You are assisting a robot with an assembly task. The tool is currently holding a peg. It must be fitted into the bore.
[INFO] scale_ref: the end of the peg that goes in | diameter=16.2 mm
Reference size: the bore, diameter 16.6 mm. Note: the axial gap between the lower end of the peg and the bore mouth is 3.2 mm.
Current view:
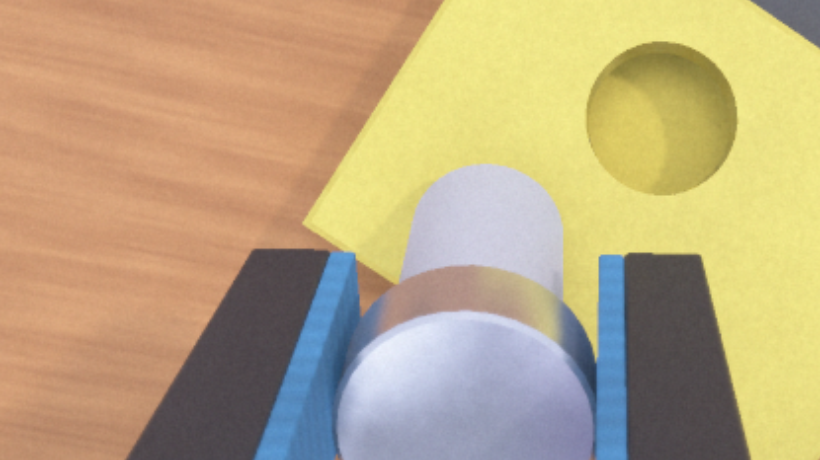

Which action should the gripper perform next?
Swing the peg's back end 2° to the left and 22° toward the top of the picture, pivoting on its bottom. Shift the peg 1.88 cm to the right and 1.25 cm toward the top of the picture. Then guide it straight in.
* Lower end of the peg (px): x=487, y=234
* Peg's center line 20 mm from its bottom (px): x=478, y=317
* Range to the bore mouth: 16.5 cm
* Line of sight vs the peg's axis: 24°
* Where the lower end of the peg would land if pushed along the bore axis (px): x=490, y=234
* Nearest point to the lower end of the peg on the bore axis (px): x=662, y=117
